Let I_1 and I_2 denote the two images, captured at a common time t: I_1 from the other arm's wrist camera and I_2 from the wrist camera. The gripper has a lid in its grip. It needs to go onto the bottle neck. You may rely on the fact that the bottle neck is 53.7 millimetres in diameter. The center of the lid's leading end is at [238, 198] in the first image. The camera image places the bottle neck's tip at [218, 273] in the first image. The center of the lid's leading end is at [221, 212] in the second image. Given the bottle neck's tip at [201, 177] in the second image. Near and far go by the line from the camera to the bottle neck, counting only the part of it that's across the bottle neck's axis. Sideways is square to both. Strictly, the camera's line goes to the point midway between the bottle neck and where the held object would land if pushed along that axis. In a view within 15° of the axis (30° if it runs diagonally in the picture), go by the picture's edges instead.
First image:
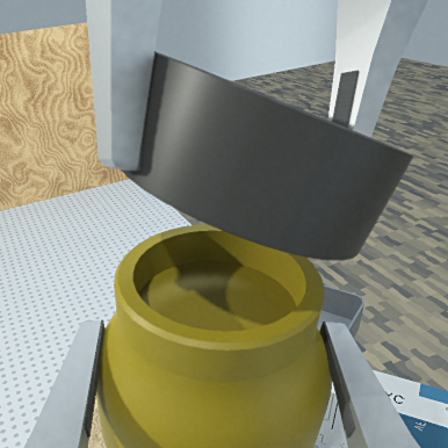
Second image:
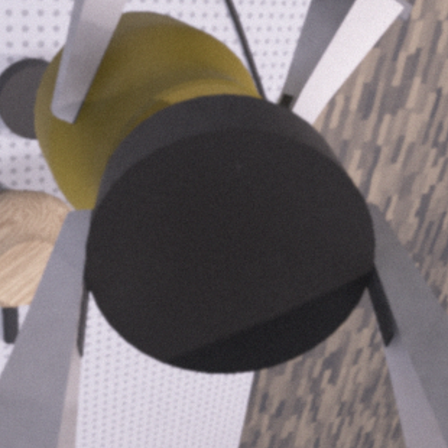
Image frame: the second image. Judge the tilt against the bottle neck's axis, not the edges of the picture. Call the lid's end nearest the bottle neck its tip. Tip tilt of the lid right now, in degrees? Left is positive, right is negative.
-15.9°
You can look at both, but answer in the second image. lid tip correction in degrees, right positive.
-15.9
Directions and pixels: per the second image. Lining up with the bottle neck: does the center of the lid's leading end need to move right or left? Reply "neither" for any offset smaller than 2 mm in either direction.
Right
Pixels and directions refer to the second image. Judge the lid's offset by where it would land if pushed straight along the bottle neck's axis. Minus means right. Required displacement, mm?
-3 mm
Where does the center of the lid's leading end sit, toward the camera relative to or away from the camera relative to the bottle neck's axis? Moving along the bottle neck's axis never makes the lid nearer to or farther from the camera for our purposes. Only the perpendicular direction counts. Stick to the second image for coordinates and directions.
Toward
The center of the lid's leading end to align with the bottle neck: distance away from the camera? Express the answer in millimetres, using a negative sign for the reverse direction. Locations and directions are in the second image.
3
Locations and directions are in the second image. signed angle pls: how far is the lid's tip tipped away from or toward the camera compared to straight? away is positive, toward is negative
+14.1°
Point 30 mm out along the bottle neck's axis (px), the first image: [228, 159]
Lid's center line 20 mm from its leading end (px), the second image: [229, 259]
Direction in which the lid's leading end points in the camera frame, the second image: [-0.03, -0.42, 0.90]
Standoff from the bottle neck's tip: 20 mm
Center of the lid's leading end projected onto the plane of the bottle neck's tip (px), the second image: [188, 178]
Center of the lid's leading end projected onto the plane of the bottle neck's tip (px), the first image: [231, 270]
